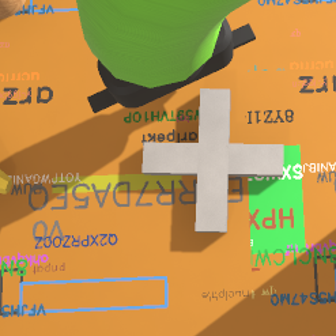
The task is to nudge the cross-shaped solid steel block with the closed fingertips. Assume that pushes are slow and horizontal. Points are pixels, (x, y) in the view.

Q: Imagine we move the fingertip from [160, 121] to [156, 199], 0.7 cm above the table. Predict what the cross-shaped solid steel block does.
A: It slides, and turns counterclockwise by about 40° (seen from above).
